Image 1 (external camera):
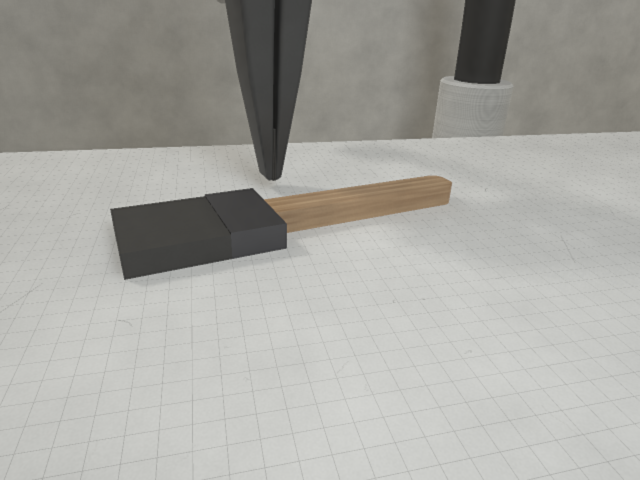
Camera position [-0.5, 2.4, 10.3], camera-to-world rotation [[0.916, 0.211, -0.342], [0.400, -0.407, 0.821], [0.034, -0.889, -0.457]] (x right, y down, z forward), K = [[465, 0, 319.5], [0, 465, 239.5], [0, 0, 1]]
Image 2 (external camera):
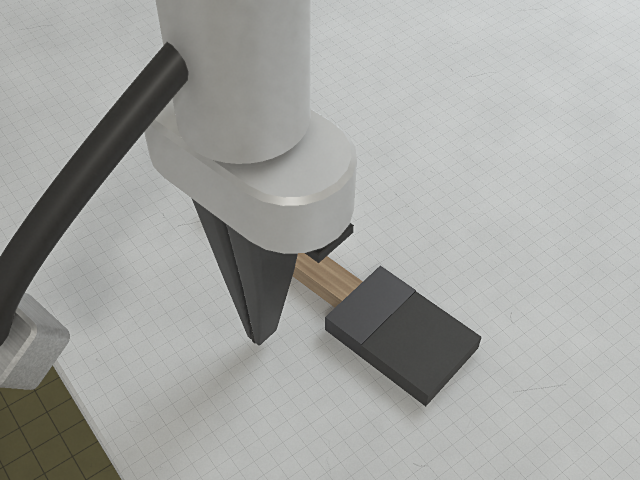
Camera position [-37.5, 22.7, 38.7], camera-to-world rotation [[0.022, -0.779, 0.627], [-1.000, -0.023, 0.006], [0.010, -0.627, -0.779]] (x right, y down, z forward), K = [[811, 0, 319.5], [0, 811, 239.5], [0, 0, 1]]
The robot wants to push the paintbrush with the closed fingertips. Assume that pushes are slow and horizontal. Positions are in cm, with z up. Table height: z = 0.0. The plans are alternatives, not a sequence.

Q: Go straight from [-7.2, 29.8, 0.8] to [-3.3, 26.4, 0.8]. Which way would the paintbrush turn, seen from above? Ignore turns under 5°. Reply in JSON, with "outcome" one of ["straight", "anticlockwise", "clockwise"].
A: {"outcome": "clockwise"}

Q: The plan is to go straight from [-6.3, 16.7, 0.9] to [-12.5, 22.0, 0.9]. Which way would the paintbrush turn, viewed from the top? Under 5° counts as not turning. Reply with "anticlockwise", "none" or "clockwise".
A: clockwise

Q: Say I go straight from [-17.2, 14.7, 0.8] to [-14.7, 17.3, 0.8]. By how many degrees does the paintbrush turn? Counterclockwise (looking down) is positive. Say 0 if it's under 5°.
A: 0

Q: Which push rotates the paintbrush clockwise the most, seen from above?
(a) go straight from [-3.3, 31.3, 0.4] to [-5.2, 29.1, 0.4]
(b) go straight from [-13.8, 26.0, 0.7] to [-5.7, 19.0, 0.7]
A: (b)

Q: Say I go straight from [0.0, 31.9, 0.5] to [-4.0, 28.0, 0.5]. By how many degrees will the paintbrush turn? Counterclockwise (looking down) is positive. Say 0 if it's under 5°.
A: 0

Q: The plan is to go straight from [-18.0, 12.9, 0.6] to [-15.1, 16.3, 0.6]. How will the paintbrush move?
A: It slides along with almost no turn.

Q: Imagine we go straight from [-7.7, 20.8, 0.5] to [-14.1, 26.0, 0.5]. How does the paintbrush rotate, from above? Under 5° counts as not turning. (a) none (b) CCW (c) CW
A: b

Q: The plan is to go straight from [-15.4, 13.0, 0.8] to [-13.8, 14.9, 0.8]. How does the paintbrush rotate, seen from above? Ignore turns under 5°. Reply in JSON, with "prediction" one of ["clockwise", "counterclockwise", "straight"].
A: {"prediction": "straight"}
